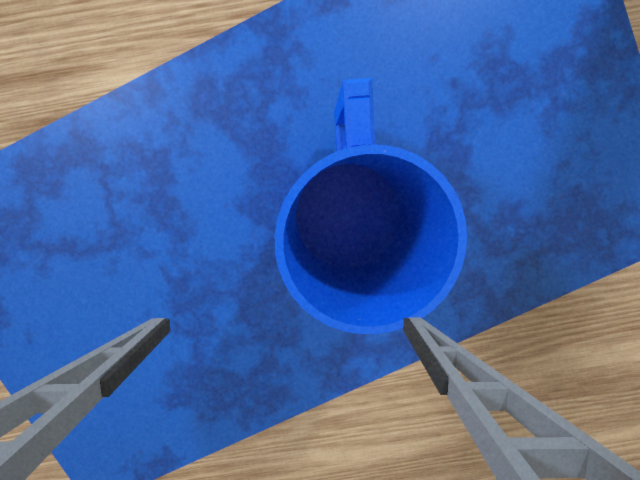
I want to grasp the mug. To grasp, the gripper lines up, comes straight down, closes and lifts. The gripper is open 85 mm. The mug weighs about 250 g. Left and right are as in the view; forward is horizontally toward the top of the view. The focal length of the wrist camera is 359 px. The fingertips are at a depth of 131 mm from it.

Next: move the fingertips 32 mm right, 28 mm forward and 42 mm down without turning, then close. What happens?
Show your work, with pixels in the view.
Open fingertips: [269, 232] and [450, 232]
Their height above the table: 81 mm
Way in: clear.
The fingers overlap it by 24 mm from their tips.
Width at the pads: 76 mm
Once gripped, the pads press on it about 5° from head-on.
Weight: about 250 g
Center of mass: [354, 213], 7 mm horizontally from the middle of where it's gripped
The pads can hold that.
Answer: It's held firmly, and lifts cleanly.
